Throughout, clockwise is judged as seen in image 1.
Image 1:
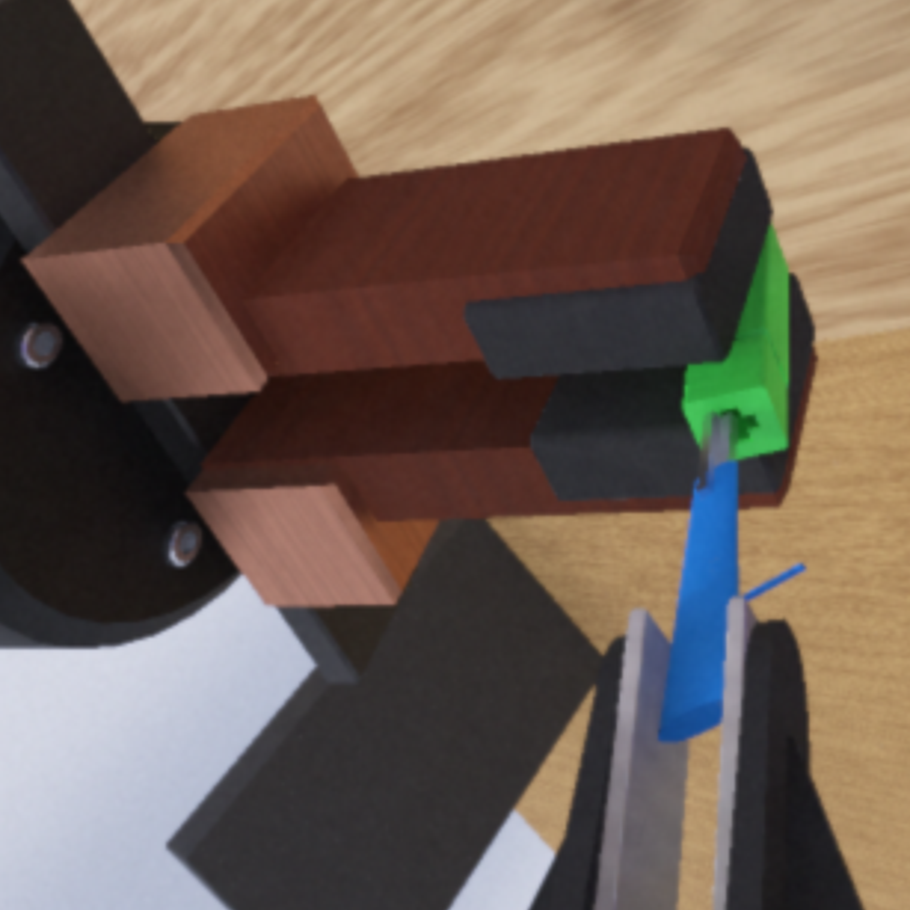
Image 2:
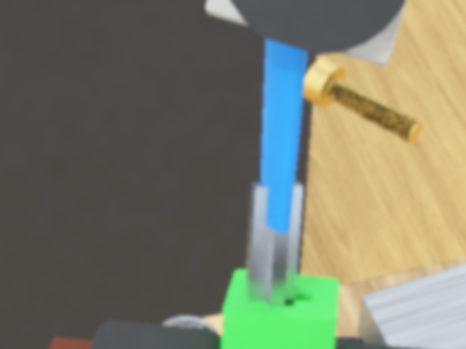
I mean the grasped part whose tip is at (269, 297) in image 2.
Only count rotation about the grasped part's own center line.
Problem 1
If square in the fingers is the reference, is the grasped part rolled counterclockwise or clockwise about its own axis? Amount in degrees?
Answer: counterclockwise, 25 degrees
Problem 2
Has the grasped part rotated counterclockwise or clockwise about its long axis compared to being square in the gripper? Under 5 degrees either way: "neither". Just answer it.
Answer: counterclockwise
